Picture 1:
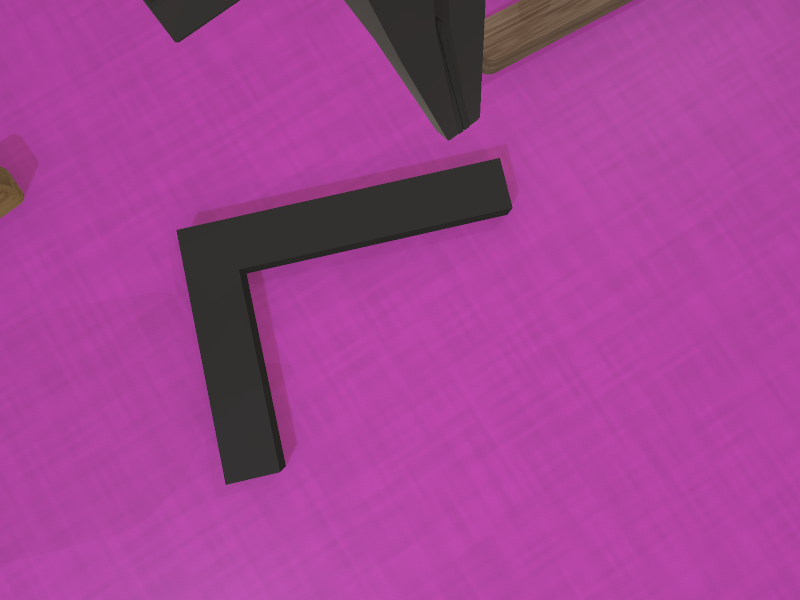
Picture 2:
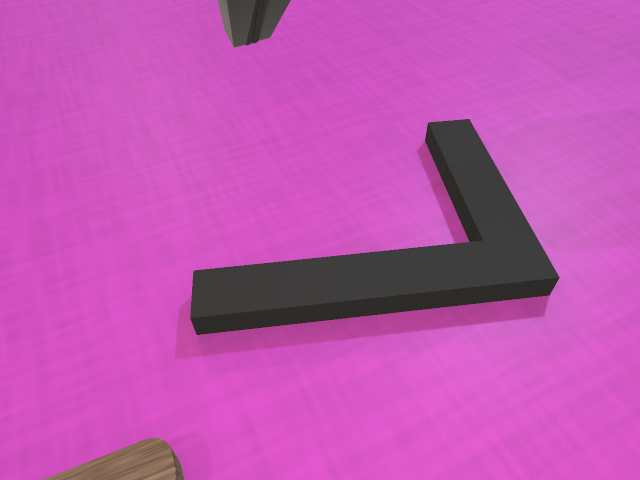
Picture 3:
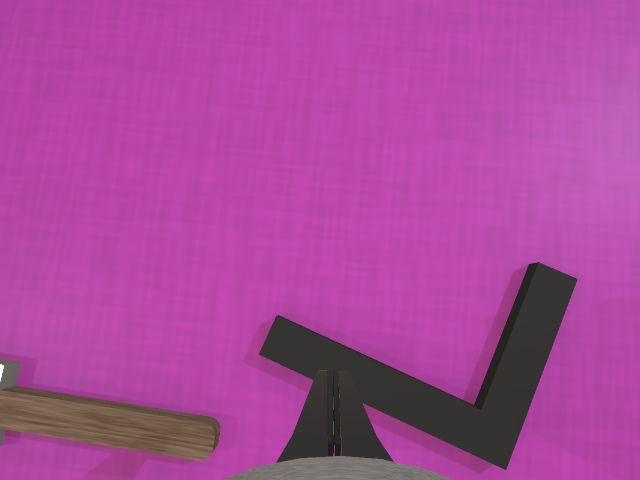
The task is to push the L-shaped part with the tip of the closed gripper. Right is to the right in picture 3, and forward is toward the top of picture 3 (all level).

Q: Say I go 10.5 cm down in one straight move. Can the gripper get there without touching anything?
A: No.
